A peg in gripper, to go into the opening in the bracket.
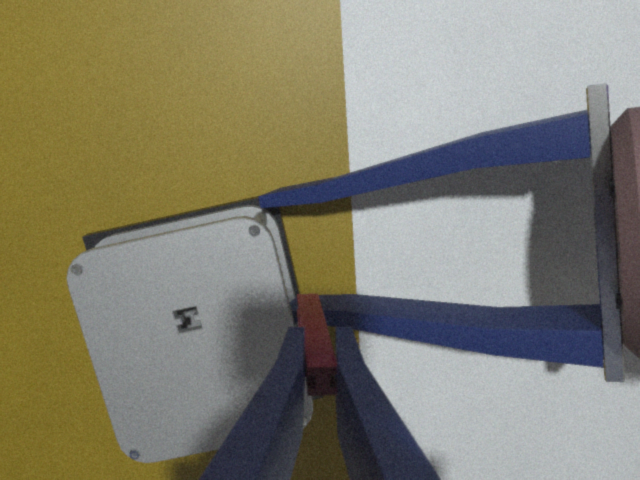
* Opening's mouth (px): (187, 320)
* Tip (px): (307, 303)
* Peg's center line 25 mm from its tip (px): (311, 324)
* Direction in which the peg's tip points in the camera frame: [-0.07, -0.17, 0.98]
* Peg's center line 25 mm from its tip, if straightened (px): (306, 328)
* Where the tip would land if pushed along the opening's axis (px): (307, 302)
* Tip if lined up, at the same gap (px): (186, 321)

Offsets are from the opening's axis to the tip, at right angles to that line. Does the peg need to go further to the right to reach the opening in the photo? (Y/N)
N

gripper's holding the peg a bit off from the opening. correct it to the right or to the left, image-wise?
to the left

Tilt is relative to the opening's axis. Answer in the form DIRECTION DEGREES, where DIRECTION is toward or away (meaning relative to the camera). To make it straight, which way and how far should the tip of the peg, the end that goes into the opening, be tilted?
toward 3.8

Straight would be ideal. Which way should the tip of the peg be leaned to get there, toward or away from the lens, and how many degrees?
Toward the lens, 3.8°

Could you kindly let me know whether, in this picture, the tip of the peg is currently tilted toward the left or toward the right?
The tip is tilted toward the left.

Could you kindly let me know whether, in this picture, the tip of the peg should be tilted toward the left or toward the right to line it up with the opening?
The tip should be tilted toward the right.

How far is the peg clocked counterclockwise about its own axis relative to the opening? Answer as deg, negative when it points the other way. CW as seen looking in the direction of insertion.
-12.5

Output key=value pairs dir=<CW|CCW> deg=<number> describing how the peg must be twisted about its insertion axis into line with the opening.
dir=CCW deg=12.5

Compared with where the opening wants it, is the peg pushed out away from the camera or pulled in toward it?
Pulled in
